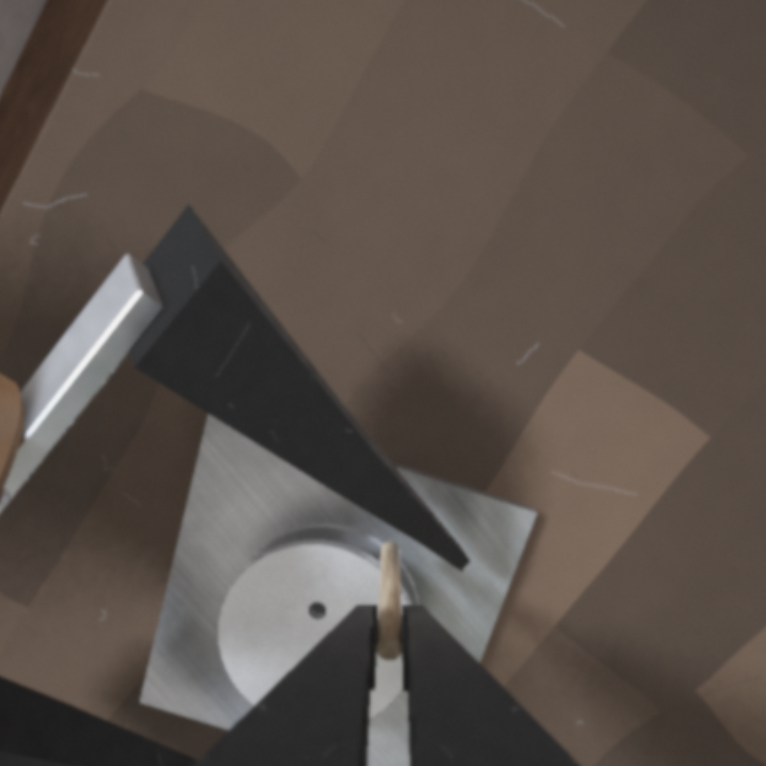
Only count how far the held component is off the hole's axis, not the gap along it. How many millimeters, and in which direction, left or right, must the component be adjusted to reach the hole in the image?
15.4 mm, left

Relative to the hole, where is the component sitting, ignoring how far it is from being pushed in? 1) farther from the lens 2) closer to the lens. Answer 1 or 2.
2

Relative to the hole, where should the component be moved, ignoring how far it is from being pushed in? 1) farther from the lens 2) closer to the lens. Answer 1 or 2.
1

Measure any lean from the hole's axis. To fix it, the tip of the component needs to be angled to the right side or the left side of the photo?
It needs to be angled to the right side.
